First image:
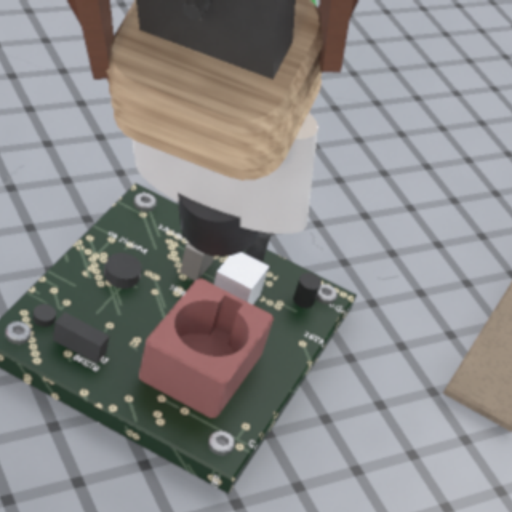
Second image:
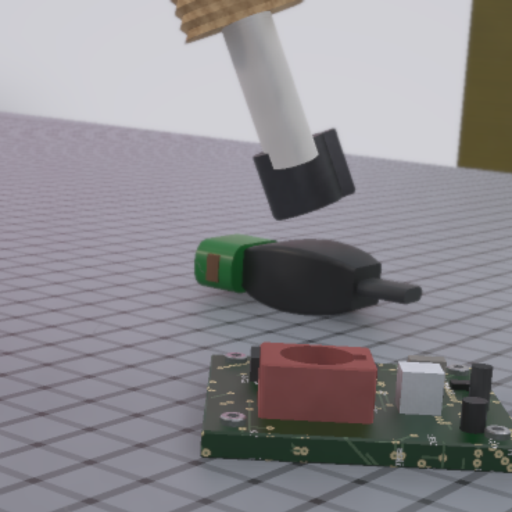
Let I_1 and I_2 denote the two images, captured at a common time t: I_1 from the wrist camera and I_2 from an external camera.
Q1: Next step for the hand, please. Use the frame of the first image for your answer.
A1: Swing the held part's tail end 8° right and 21° to the far side, pivoting on its lower end. Turn it 5° clockwise, as seen from its tail end. Move the held part 3 mm right and 2 mm to the far side. Then guide it straight in.
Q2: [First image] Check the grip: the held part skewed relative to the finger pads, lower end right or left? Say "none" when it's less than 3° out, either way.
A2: none
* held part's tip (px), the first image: (221, 222)
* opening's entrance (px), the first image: (211, 327)
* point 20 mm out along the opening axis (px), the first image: (233, 250)
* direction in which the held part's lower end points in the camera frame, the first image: [0.01, 0.36, 0.93]
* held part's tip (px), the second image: (309, 208)
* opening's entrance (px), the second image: (317, 355)
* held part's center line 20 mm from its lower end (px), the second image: (274, 105)
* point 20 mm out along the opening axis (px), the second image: (324, 251)
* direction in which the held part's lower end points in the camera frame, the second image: [0.33, 0.92, 0.20]
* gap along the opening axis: 27 mm
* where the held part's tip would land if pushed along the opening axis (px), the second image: (299, 351)
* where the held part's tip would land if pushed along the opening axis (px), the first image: (192, 332)
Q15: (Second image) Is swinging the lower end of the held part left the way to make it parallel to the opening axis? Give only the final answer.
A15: yes
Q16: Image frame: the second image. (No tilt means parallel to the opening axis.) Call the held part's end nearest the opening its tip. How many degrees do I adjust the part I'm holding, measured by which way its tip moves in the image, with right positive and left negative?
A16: -23°
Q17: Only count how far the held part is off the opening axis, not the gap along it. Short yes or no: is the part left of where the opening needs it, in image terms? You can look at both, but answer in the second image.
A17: Yes
